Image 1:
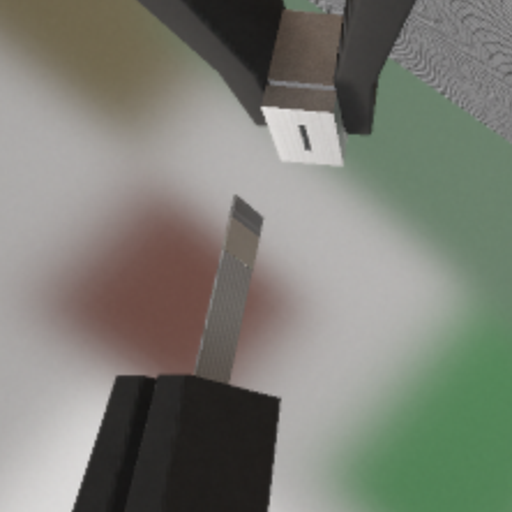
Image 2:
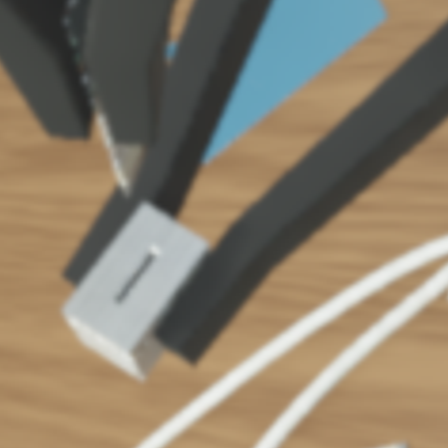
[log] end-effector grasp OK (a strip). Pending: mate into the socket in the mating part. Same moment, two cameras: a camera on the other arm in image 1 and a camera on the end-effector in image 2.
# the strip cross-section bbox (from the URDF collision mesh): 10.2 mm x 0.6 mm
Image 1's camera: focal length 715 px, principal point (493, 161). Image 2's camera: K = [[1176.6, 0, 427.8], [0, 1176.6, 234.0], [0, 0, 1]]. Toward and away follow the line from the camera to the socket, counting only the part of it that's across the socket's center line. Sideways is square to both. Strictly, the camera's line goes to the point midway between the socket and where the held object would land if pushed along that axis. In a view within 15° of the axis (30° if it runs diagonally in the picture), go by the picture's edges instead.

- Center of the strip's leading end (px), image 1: (249, 206)
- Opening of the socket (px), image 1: (305, 138)
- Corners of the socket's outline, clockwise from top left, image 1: (298, 125), (304, 126), (311, 150), (306, 150)
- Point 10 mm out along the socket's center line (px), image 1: (297, 182)
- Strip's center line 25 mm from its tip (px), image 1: (218, 348)
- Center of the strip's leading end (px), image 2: (137, 165)
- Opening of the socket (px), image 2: (136, 276)
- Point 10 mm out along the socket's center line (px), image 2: (129, 258)
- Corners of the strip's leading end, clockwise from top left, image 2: (147, 137), (151, 138), (128, 195), (124, 194)
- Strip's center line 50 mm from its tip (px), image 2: (89, 6)
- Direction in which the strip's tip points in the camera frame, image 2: [-0.12, 0.32, 0.94]
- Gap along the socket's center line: 20 mm
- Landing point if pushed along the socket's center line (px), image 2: (151, 209)
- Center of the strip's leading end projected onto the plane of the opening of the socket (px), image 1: (270, 108)

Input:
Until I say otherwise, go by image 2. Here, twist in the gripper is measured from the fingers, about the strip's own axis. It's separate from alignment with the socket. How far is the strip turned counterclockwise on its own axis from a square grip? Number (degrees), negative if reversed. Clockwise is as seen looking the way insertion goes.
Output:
-13

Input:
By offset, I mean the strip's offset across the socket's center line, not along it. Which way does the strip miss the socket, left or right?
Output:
right

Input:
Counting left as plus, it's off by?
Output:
-6 mm

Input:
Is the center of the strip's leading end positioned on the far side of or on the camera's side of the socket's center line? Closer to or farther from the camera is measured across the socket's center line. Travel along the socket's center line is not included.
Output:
Far side

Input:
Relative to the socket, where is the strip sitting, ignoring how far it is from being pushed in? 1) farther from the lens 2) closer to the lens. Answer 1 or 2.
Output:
1

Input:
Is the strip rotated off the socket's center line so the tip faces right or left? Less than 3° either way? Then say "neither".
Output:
neither

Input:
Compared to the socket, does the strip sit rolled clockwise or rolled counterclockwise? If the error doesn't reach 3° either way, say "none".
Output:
Counterclockwise

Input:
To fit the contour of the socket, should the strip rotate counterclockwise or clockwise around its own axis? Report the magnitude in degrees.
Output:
Clockwise, 16°

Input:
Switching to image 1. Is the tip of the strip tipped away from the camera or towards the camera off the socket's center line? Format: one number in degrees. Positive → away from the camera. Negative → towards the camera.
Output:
0
